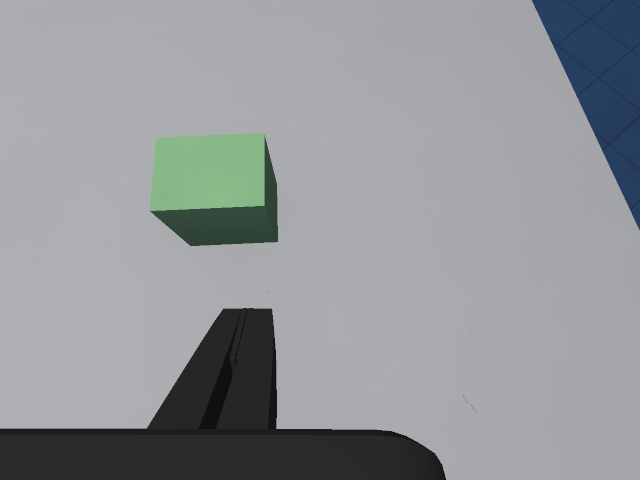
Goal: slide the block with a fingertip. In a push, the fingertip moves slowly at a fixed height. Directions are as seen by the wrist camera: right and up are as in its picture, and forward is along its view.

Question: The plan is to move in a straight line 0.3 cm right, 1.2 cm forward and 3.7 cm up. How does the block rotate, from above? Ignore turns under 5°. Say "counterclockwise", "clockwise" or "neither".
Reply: counterclockwise

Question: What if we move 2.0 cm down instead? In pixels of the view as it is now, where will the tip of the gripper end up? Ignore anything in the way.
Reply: [249, 380]
